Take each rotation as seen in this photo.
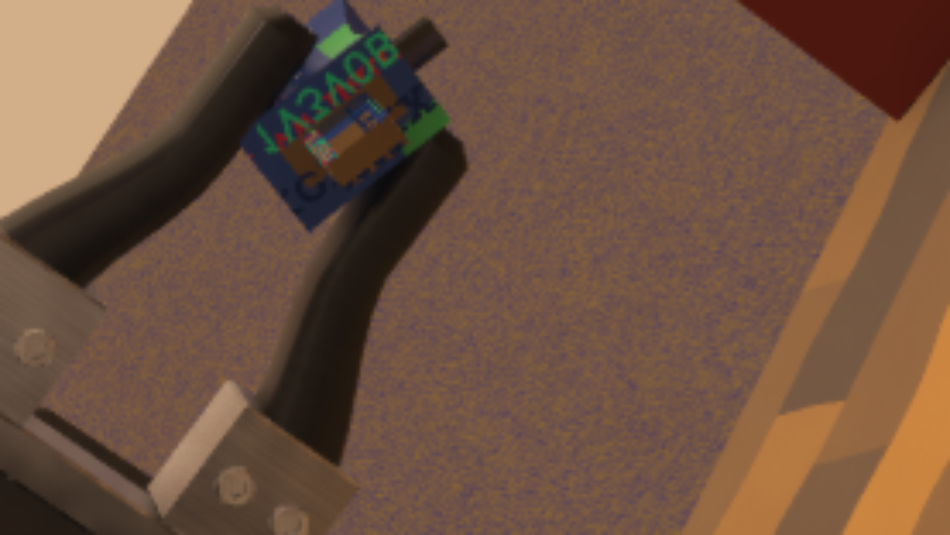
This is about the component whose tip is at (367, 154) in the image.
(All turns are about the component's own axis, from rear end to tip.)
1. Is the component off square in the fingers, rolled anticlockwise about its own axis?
no
